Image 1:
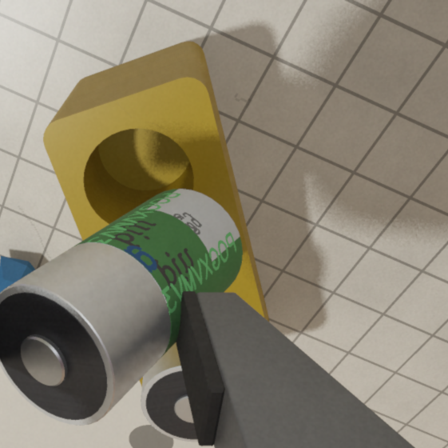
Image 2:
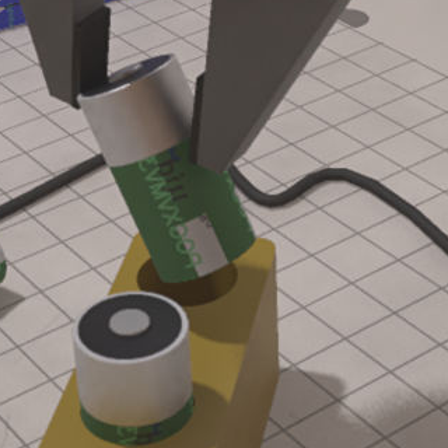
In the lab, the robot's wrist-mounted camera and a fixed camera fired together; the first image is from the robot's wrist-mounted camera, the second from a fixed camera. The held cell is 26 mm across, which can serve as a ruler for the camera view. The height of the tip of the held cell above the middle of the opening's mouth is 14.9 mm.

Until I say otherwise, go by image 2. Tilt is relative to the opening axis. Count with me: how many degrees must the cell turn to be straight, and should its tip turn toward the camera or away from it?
18 degrees, away from the camera.
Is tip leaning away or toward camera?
toward
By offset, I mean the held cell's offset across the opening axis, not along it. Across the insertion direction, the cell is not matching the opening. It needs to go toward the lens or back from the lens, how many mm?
Back from the lens, 14 mm.
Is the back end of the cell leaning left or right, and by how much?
Left, 20°
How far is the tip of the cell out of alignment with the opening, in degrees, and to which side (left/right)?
20 degrees, right
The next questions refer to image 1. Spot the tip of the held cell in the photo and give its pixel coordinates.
[187, 245]
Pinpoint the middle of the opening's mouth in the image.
[137, 183]
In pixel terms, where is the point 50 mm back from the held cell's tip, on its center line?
[46, 358]
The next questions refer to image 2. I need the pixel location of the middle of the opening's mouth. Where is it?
[187, 275]
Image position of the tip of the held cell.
[208, 257]
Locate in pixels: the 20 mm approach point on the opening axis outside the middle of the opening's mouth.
[182, 211]
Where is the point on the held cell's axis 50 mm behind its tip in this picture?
[125, 75]
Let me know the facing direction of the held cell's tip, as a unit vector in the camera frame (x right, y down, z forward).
[0.40, 0.89, 0.20]
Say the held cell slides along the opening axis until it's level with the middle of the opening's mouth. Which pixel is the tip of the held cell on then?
[211, 306]
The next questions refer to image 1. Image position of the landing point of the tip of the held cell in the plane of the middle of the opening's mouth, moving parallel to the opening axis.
[187, 215]
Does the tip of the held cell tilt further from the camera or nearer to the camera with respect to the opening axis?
further
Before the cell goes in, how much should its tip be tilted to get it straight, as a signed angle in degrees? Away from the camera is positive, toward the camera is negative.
-2°
